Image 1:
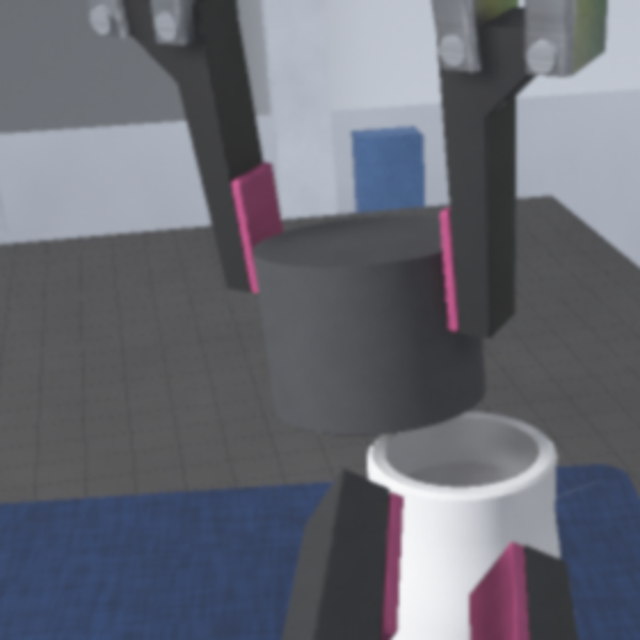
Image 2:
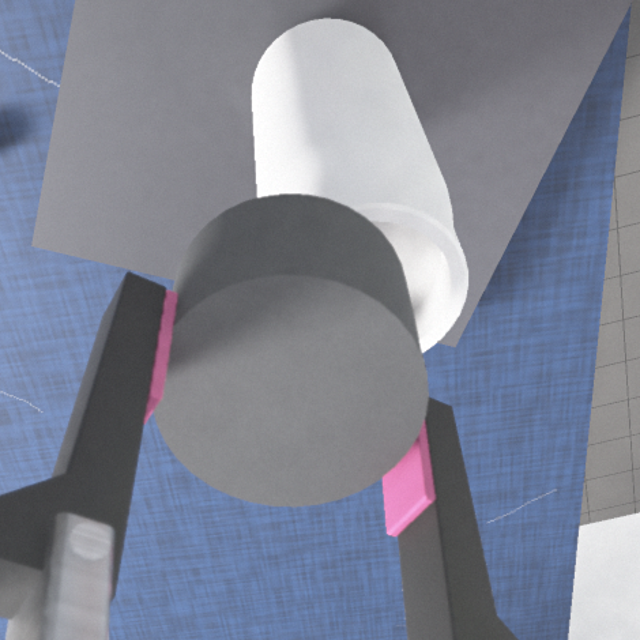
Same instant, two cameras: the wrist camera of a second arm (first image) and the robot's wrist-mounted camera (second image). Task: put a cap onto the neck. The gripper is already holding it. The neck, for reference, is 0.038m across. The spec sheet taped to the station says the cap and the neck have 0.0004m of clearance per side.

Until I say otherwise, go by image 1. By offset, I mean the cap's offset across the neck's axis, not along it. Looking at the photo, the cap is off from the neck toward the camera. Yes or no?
No
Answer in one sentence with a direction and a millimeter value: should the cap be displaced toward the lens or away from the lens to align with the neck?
It should be displaced 5 mm toward the lens.
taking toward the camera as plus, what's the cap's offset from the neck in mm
-5 mm
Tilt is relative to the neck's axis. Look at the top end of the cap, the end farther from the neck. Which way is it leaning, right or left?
Left
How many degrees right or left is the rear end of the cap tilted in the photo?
3° left.
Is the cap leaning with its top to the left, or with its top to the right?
Top to the left
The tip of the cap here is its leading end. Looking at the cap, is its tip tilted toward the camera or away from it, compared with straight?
toward
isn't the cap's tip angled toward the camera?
yes
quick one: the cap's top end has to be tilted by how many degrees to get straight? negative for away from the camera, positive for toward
+5°
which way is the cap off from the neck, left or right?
left
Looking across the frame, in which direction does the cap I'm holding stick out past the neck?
To the left.
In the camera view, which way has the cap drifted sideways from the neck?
To the left
